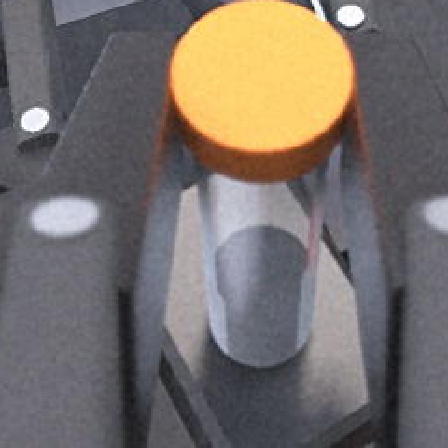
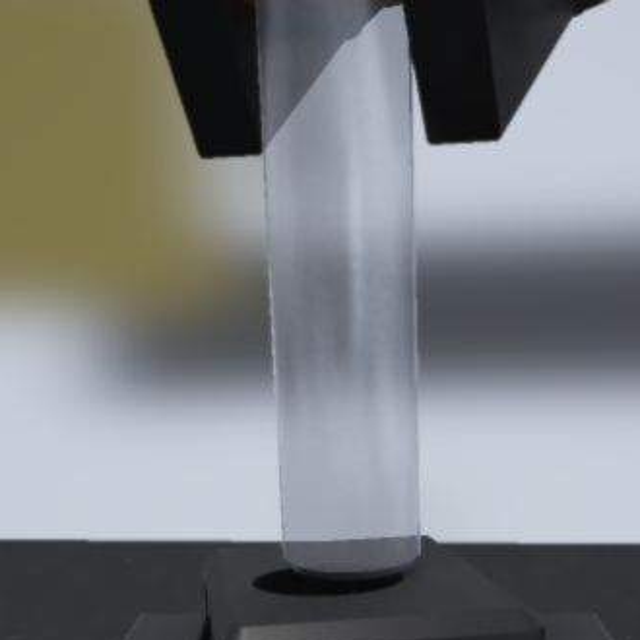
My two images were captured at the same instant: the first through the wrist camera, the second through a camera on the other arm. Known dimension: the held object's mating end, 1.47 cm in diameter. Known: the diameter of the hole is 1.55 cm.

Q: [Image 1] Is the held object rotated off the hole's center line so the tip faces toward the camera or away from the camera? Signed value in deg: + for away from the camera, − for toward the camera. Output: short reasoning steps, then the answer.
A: Tip at x=261, y=316
50 mm back along its center line: x=261, y=134
If it were straight, that would be at x=278, y=171
The difference has a component of 35.8 px away from the camera
At about 8.79 px/mm, that's 35.8 / 8.79 = 4.1 mm
Its tail end leans asin(4.1 / 50) = 5° that way, so its tip points toward the camera
Answer: -5
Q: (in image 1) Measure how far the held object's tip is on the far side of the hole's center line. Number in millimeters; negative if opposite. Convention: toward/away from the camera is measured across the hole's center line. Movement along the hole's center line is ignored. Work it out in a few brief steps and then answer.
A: Image 1: tip at x=261, y=316, hole at x=262, y=275
Image 2: tip at x=352, y=561, hole at x=328, y=579
Let g be the gap along the axis, d the offset away from image 1's camera, and s the offset to the right in image 1
s ≈ 0.5 mm
In image 1 it looks -5.5 mm out along the axis: 0.32 g + 0.95 d = -5.5
In image 2 it looks 1.8 mm out along the axis: 0.98 g - 0.18 d + 0.1 s = 1.8
Solving: g = 0.7 mm, d = -6.0 mm
Answer: -6.0
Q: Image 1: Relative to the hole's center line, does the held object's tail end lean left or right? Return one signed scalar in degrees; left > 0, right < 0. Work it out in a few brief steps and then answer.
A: Tip at x=261, y=316
50 mm back along its center line: x=261, y=134
If it were straight, that would be at x=278, y=171
The difference has a component of 21.1 px left
At about 9.51 px/mm, that's 21.1 / 9.51 = 2.2 mm
Its tail end leans asin(2.2 / 50) = 3° that way, so its tip points right
Answer: 3
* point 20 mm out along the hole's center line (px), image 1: x=268, y=224
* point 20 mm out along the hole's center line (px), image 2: x=320, y=381
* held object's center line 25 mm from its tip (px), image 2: x=344, y=323
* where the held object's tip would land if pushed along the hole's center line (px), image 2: x=352, y=567
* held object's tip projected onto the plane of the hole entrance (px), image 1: x=261, y=318
